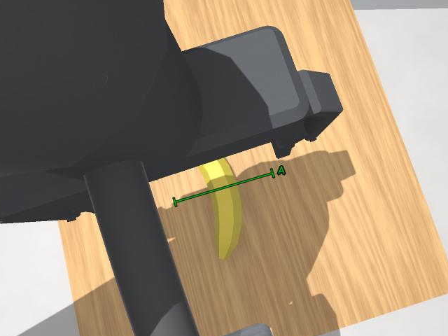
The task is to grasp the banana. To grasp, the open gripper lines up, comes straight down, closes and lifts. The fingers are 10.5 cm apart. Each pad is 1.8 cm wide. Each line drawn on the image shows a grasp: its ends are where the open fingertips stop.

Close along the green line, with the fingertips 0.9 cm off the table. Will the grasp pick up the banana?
Yes
